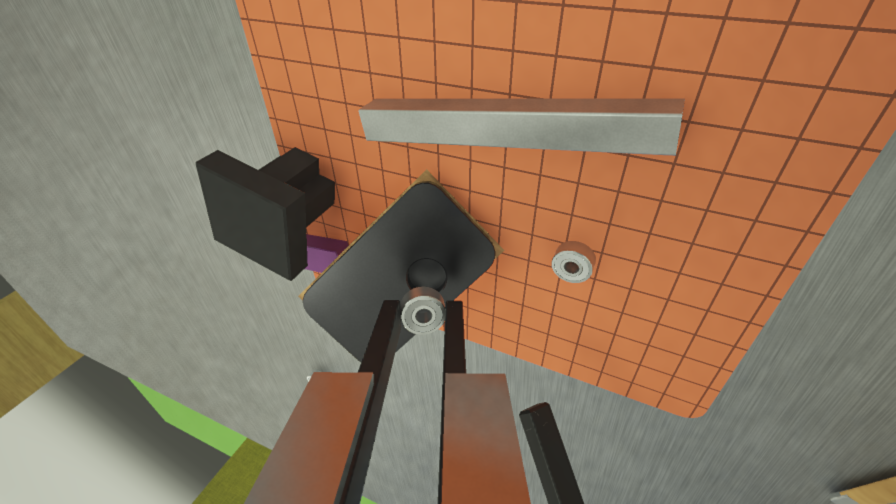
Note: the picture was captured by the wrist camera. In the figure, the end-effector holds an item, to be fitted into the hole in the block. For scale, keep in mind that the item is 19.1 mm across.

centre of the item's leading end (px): (422,305)
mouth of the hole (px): (426,278)
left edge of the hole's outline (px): (407,274)
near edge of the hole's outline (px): (430,259)
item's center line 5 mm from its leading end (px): (423,312)
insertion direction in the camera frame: [0.01, -0.25, 0.97]
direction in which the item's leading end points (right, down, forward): [-0.12, -0.41, 0.90]
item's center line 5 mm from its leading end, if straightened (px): (421,310)
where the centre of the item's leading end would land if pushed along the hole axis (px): (426,283)
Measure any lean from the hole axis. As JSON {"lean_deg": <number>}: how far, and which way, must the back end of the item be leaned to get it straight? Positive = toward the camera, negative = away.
{"lean_deg": 9}
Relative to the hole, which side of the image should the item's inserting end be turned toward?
Right
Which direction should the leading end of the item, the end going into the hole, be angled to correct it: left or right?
right
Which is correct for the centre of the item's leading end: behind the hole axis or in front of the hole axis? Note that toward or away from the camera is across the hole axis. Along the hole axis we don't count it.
behind
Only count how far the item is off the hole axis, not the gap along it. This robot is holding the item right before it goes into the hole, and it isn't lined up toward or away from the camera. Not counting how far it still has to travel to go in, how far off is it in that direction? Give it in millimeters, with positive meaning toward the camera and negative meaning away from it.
-3 mm
